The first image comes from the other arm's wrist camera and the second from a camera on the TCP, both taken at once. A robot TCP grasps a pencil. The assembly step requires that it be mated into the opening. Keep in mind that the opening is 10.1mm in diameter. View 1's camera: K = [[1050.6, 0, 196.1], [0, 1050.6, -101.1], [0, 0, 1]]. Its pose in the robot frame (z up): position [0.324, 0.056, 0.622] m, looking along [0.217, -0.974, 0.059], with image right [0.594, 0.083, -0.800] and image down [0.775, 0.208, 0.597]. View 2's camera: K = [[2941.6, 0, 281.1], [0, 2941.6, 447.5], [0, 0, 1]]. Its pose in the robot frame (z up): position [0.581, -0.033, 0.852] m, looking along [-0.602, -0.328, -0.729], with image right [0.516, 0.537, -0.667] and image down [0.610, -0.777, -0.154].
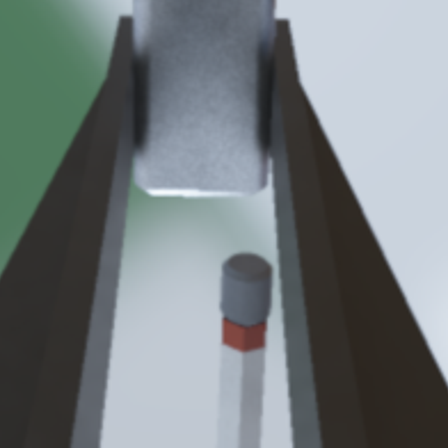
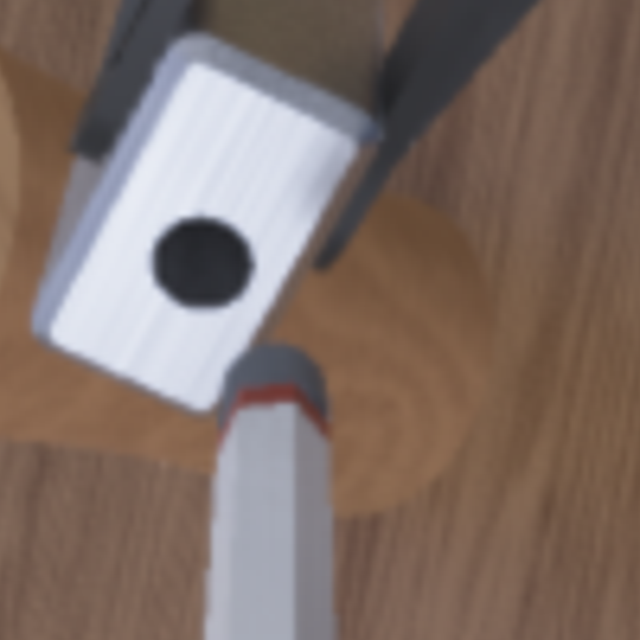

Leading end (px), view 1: (247, 263)
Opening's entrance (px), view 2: (202, 263)

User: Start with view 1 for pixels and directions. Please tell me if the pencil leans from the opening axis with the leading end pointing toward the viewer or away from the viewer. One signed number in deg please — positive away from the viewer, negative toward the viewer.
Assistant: 8

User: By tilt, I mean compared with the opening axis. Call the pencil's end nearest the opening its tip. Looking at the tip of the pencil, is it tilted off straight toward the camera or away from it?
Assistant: Away
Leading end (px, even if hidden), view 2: (274, 389)

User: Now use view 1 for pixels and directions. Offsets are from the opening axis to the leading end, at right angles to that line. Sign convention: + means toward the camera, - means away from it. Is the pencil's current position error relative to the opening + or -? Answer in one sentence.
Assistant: The error is +.

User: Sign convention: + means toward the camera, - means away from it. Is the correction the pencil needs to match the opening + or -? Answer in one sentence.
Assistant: The correction is -.
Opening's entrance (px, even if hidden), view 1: (208, 135)
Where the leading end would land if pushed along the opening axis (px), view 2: (286, 272)

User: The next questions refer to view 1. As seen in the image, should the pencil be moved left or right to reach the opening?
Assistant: Left

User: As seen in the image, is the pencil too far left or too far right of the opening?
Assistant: Too far right
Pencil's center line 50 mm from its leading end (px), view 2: (269, 628)
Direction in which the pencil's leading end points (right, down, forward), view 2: [0.00, -0.36, 0.93]
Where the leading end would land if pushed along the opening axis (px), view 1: (251, 145)
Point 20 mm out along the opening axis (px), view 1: (206, 232)
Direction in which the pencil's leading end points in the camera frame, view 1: [0.04, -0.98, -0.19]

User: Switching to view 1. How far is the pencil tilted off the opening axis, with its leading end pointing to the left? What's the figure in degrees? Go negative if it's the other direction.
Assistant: -1
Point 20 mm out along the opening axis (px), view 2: (186, 358)
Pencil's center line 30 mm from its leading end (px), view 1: (240, 410)
